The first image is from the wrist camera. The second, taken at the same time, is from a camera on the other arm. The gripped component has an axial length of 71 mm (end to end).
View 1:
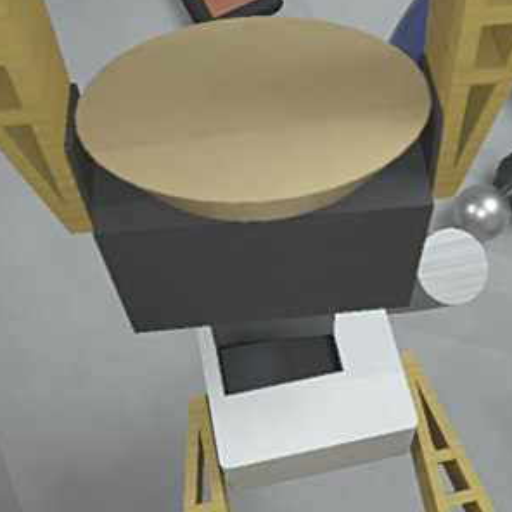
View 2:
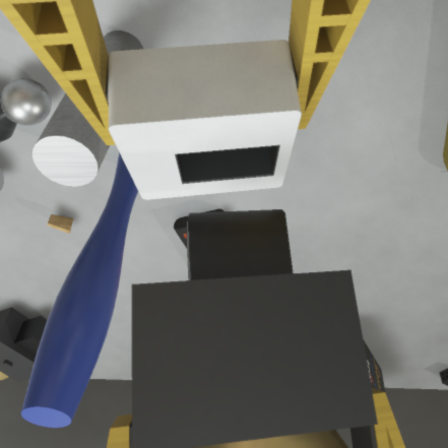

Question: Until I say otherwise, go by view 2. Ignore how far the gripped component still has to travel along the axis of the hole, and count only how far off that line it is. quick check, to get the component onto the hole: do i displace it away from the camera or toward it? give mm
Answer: toward the camera, 2.6 mm
